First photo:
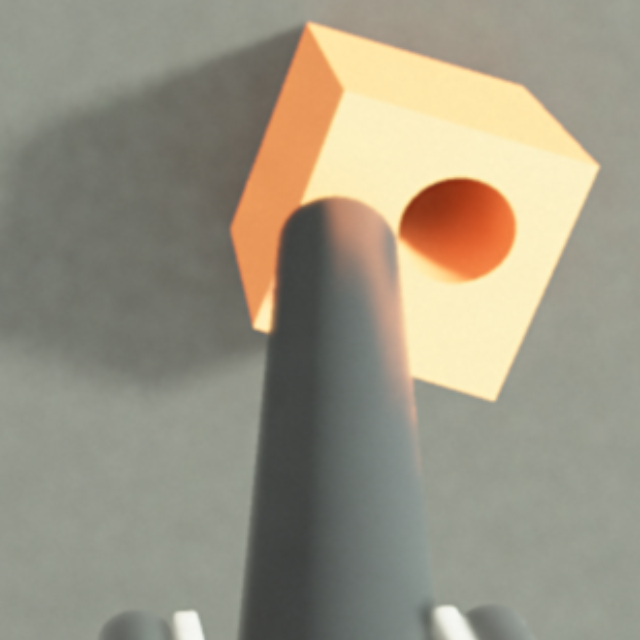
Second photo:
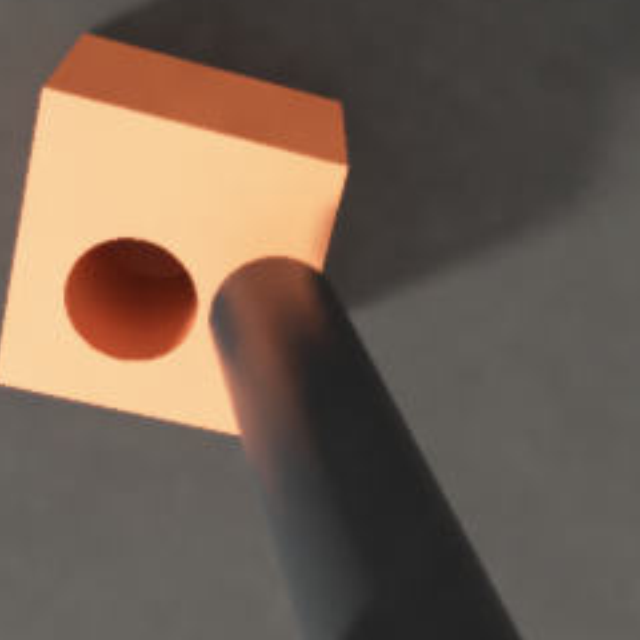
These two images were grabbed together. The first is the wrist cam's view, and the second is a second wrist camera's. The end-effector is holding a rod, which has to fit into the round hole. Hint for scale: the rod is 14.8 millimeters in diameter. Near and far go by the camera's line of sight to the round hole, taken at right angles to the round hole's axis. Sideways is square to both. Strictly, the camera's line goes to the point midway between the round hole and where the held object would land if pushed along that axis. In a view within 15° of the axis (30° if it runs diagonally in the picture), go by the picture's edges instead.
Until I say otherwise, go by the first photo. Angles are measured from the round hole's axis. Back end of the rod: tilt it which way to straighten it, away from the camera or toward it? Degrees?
Away from the camera, 5.1°
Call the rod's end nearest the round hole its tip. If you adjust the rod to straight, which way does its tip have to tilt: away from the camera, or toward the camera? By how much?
Toward the camera, 5.1 degrees
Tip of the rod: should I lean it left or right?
Left.
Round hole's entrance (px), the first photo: [457, 230]
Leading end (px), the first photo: [337, 250]
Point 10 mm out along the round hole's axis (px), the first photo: [477, 263]
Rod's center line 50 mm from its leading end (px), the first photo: [337, 464]
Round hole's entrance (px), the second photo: [131, 300]
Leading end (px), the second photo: [275, 319]
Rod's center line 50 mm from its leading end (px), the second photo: [365, 536]
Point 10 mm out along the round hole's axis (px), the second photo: [121, 332]
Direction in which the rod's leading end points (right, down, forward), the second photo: [-0.27, -0.45, 0.85]
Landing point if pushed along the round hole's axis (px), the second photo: [276, 296]
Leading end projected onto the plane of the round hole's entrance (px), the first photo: [327, 226]
